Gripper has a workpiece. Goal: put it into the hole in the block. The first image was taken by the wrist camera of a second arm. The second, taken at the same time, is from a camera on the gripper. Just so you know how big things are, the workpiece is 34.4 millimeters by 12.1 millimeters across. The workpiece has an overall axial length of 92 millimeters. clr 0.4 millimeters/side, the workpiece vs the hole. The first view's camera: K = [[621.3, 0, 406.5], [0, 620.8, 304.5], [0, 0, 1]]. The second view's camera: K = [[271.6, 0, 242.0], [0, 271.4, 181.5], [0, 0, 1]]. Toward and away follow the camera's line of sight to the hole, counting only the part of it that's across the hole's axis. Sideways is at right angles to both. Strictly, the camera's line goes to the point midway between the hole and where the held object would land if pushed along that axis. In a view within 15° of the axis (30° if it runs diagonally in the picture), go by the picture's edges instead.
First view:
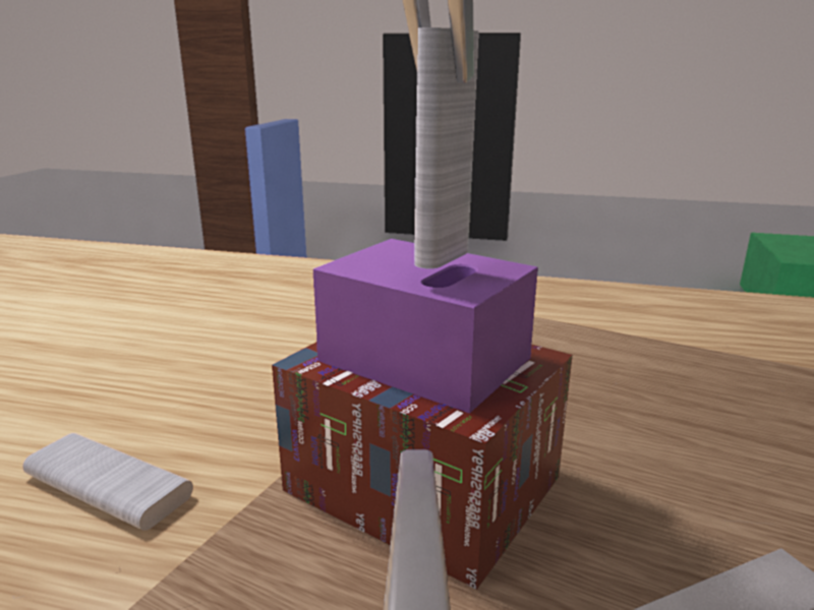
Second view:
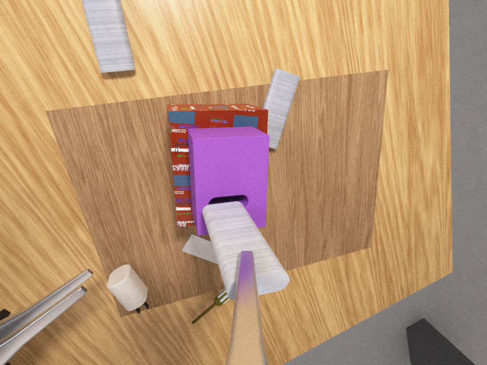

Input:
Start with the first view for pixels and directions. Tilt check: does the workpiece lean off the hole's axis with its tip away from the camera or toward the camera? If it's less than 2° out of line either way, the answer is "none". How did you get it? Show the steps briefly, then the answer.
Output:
If it were straight, the workpiece would be seen about 73° from end-on
It's seen about 73° from end-on
Its tail end leans 73 - 73 = 0°
So: none
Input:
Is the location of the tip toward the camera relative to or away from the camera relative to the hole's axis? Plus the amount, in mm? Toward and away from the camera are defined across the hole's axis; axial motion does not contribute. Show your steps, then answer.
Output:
The first view: tip at (442, 257), hole at (450, 275)
The second view: tip at (223, 209), hole at (229, 203)
Let g be the gap along the axis, d the offset away from the first view's camera, and s the offset to the right in the first view
s ≈ -3.8 mm
In the first view it looks 7.5 mm out along the axis: 0.95 g + 0.33 d = 7.5
In the second view it looks -6.6 mm across the axis (right is positive): 1.0 d + 0.09 s = -6.6
Solving: g = 10.1 mm, d = -6.3 mm
So: 6.3 mm toward
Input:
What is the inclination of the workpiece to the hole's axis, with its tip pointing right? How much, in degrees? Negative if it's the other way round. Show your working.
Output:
Tip at (442, 257)
50 mm back along its center line: (446, 140)
If it were straight, that would be at (444, 140)
The difference has a component of 1.0 px right
At about 2.45 px/mm, that's 1.0 / 2.45 = 0.4 mm
Its tail end leans asin(0.4 / 50) = 0° that way
So: 0
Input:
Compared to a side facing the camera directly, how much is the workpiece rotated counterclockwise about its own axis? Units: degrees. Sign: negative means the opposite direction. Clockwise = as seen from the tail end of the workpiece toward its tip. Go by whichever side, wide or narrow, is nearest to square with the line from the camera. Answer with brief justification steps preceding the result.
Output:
Across its tip, its midline runs from (430, 255) to (454, 260)
Square to the camera, that would run from (428, 257) to (455, 258)
So it's rolled about 30° clockwise
So: -30
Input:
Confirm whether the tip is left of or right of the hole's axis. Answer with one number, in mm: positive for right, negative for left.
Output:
-3.8
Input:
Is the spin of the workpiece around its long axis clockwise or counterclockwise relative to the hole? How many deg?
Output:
1° counterclockwise
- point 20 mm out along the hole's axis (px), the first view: (451, 232)
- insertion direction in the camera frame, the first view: [0.00, 0.93, 0.37]
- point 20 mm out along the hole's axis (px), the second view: (234, 213)
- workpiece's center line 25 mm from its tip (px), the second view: (229, 224)
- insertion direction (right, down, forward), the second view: [-0.26, -0.34, 0.90]
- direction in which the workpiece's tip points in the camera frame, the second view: [-0.27, -0.34, 0.90]
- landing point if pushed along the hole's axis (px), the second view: (220, 204)
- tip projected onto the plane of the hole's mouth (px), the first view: (441, 279)
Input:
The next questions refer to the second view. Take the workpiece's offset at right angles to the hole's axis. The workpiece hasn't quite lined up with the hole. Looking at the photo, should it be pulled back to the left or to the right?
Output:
It should be pulled back to the right.
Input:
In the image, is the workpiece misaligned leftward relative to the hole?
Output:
Yes
